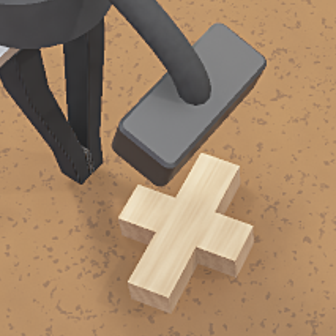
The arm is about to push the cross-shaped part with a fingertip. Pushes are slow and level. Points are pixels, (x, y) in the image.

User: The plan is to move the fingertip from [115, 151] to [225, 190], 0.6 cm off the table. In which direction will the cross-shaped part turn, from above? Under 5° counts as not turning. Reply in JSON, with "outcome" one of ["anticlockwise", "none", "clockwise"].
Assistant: {"outcome": "clockwise"}
